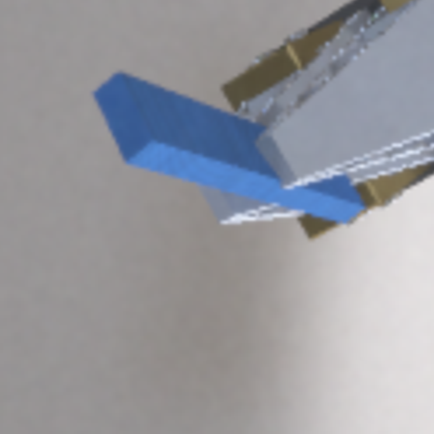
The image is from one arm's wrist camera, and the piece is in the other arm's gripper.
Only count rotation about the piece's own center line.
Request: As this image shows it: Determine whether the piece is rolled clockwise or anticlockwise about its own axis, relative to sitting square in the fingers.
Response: Anticlockwise
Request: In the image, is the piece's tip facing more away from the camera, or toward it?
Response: Toward
